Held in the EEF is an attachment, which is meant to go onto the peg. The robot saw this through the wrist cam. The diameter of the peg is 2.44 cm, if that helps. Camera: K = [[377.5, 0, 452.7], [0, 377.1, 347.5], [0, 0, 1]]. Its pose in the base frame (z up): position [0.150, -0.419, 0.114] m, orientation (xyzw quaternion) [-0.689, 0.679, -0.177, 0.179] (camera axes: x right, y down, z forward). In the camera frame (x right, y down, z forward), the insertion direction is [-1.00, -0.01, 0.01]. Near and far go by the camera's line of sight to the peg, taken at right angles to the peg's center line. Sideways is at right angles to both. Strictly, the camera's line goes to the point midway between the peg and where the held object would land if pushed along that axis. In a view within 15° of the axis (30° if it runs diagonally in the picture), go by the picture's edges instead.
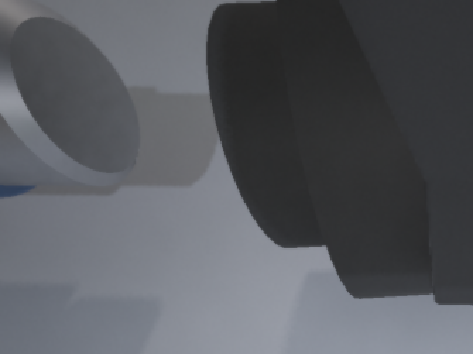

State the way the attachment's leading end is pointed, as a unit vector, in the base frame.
[-0.10, 1.00, 0.00]

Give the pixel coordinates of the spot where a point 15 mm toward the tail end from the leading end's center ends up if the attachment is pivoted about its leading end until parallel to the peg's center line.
(360, 143)

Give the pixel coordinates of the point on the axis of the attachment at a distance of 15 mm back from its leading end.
(361, 138)

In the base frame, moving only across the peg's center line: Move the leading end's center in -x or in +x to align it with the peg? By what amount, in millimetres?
+x, 4 mm

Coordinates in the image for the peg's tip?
(86, 102)

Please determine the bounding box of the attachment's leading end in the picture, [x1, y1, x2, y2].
[204, 3, 304, 247]

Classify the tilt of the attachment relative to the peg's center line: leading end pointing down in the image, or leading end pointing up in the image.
Down

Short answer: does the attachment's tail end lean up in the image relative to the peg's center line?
Yes

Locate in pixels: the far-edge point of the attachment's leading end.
(297, 139)

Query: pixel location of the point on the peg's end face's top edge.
(51, 18)

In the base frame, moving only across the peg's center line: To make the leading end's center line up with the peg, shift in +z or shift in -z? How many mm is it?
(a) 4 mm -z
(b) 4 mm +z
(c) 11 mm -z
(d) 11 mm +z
b

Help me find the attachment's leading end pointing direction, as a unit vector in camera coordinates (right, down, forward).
[-1.00, 0.07, -0.04]

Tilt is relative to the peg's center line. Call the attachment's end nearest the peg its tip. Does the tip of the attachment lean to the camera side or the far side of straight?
It leans to the camera side, by 4.8°.

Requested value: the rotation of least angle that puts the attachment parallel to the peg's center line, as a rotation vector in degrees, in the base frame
[0, 0, -5]

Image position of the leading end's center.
(268, 142)

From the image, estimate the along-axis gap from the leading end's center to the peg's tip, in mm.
28 mm
